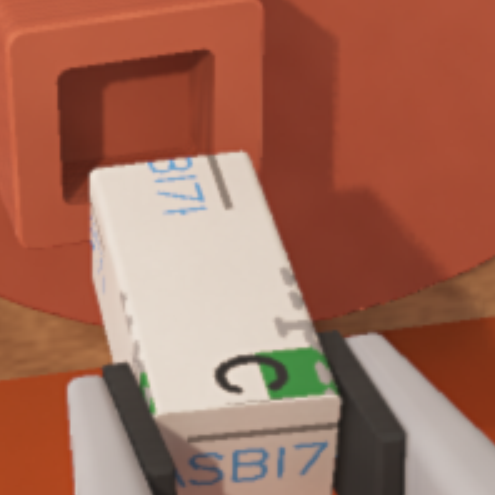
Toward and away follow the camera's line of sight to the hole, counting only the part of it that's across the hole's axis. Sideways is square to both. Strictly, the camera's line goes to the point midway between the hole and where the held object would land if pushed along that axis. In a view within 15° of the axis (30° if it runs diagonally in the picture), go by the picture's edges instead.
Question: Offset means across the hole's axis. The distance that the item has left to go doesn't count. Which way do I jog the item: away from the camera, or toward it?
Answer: toward

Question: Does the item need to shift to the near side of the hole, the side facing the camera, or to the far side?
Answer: near

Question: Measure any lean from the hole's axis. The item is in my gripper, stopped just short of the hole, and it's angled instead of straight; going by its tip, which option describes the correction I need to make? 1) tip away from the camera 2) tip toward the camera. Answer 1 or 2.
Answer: 1

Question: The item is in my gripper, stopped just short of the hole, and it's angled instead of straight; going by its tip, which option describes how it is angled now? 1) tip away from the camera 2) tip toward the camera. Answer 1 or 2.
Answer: 2

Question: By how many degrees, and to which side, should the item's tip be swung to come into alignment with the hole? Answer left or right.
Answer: 8 degrees, left

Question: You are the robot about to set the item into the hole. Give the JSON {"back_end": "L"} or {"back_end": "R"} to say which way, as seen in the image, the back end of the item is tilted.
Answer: {"back_end": "L"}

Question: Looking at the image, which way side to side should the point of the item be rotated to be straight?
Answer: Left
